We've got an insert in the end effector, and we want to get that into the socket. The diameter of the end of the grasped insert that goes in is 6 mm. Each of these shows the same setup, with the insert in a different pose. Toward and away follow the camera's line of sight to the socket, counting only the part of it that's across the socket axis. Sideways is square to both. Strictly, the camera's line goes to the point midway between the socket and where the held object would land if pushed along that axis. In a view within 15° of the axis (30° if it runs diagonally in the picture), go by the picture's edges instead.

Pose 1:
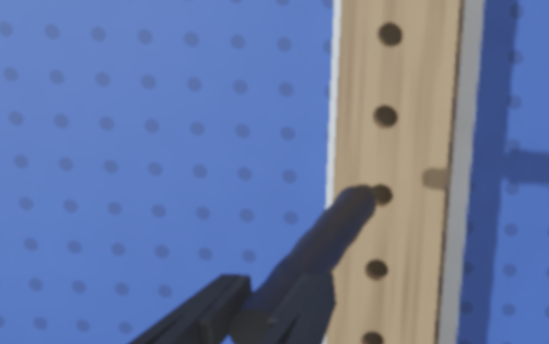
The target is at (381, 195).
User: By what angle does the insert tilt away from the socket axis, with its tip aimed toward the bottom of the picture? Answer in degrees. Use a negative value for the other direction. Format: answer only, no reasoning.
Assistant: 0.0

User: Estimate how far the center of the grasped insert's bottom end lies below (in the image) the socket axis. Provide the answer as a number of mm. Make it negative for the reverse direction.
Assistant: -6

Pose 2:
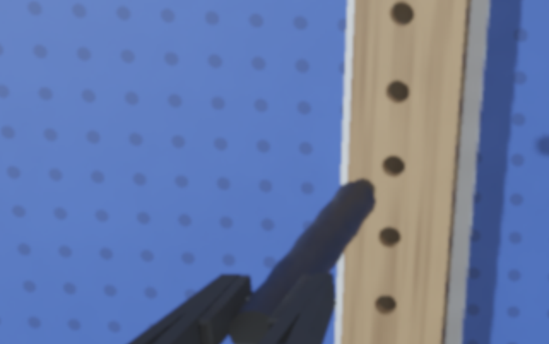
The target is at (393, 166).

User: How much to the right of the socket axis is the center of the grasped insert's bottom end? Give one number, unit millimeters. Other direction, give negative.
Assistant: 0

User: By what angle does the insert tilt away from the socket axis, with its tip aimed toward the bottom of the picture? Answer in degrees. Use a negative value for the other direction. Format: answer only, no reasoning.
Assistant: 0.0

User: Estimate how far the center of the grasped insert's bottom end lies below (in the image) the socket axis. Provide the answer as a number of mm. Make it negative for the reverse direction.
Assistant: -5

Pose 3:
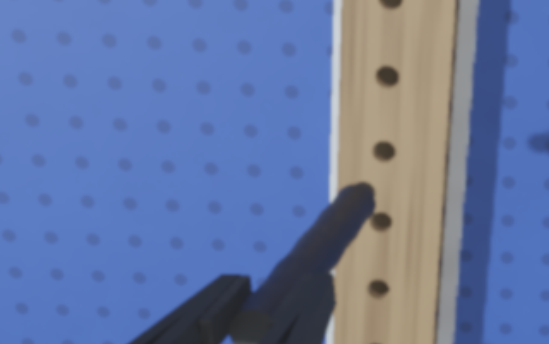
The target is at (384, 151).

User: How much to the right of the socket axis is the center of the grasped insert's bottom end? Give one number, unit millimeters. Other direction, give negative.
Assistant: 1

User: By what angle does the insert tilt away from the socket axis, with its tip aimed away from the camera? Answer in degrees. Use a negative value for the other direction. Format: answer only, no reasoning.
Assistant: 2.3

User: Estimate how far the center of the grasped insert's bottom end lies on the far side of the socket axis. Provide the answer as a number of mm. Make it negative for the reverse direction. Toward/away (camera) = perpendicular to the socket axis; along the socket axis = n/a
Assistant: -1

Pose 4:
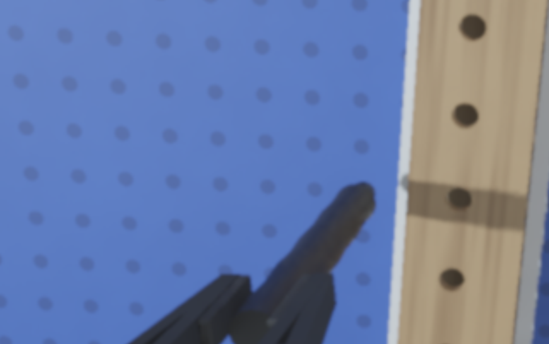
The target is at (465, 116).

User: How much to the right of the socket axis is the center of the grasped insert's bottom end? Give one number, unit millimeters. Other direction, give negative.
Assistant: -26

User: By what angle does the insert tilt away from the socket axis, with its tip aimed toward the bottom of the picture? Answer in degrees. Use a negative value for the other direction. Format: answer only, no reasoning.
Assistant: -1.1

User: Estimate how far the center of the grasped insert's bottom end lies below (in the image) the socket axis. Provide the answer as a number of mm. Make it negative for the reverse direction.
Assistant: 20

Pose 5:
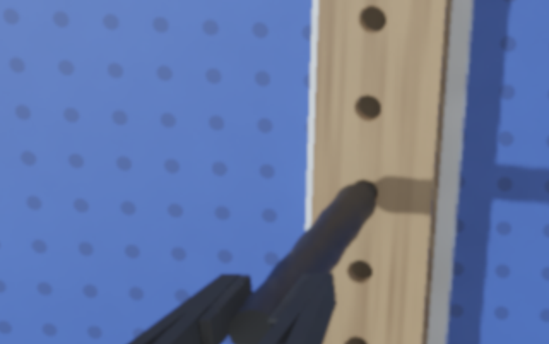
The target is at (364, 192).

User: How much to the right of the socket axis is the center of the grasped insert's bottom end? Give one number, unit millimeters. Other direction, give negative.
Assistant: 0

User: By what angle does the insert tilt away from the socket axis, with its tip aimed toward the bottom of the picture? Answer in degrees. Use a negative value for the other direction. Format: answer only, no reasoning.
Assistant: 0.0

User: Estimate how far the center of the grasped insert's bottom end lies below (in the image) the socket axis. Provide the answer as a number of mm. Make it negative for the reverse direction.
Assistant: 0

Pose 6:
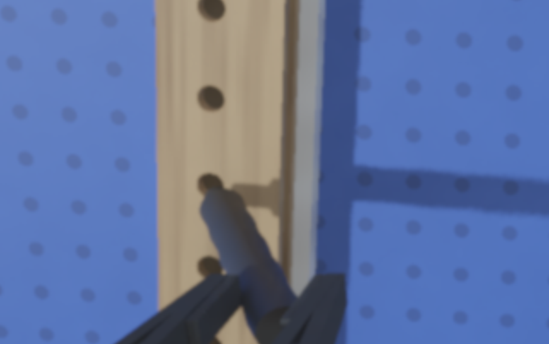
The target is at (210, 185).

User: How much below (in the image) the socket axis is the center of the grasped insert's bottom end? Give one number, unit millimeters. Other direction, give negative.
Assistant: 3

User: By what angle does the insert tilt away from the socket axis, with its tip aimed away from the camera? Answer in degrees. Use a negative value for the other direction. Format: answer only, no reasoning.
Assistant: 26.0

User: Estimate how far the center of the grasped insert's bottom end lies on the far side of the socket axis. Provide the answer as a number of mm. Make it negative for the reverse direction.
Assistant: -1

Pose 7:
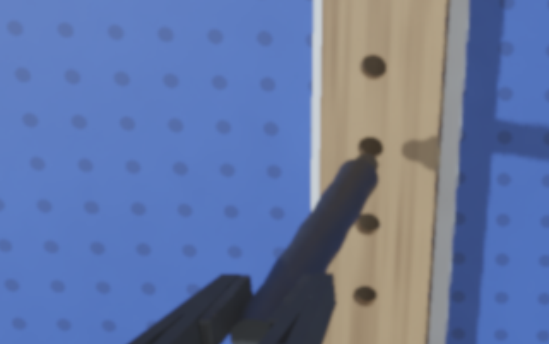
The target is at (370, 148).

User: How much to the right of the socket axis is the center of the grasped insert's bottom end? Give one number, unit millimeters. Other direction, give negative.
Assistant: 1

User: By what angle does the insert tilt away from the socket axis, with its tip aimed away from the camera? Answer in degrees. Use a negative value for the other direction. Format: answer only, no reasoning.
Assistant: -5.2

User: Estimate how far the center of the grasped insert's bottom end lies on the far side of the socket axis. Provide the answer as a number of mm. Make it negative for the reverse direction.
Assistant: -1

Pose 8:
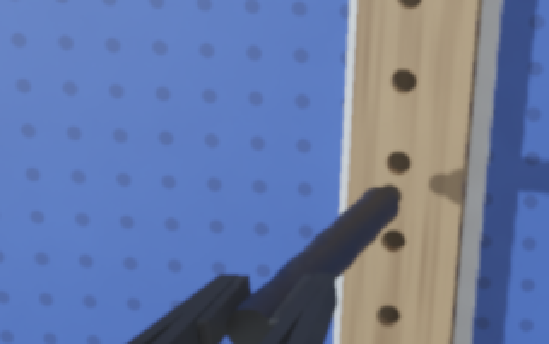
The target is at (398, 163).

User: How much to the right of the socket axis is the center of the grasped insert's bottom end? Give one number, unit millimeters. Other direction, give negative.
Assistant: 0

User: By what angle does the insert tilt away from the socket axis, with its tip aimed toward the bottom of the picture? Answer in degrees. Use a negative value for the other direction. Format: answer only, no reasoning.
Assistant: -0.8

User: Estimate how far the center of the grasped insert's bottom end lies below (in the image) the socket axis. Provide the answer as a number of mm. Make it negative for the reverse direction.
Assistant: 5
